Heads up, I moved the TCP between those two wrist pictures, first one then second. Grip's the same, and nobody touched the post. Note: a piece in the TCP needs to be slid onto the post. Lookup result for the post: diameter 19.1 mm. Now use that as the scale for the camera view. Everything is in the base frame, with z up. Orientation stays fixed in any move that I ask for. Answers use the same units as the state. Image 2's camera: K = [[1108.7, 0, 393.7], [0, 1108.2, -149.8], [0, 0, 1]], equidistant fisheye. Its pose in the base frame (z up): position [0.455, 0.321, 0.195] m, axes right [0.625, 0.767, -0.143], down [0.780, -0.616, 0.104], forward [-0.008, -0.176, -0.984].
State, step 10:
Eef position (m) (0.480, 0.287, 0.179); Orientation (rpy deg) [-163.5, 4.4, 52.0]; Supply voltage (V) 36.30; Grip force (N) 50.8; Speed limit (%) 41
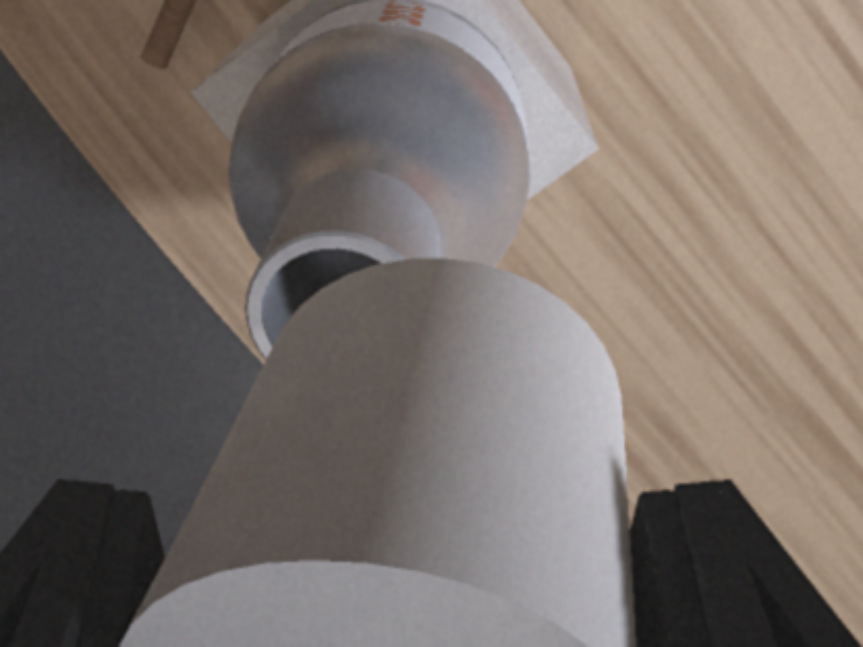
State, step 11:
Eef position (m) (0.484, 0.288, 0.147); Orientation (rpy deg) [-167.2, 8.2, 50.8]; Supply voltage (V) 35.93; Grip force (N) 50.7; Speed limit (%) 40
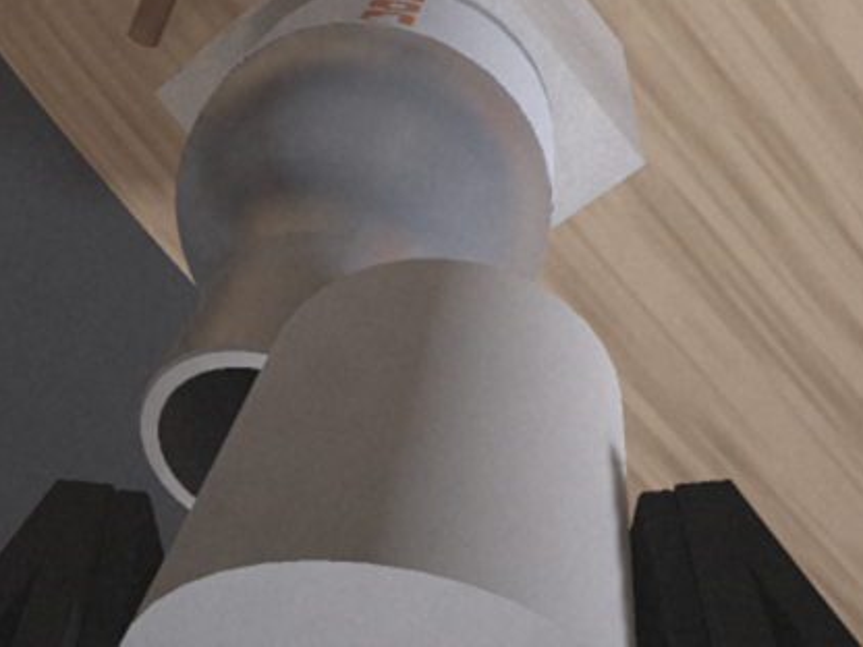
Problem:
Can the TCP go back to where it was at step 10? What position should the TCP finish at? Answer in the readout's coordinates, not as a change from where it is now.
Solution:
(0.480, 0.287, 0.179)
